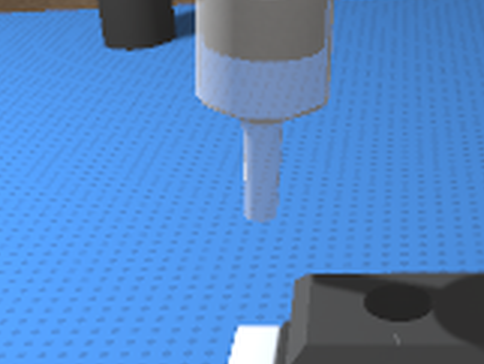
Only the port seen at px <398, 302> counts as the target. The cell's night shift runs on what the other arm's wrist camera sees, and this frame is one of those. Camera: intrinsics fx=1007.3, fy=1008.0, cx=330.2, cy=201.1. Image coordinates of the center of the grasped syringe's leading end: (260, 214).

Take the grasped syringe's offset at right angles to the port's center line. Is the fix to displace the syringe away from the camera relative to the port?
No
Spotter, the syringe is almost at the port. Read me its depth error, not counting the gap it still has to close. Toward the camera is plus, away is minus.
-9.8 mm
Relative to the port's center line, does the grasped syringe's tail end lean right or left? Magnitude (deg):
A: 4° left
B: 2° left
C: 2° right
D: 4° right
D
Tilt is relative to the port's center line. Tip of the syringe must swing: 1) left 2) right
2
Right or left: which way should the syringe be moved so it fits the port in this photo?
right
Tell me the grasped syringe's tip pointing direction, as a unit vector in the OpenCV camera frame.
[-0.05, 0.89, 0.45]
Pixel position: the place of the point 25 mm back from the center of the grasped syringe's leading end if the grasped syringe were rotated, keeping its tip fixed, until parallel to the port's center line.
(250, 26)
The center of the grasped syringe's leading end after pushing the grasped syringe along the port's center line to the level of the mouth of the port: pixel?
(263, 265)
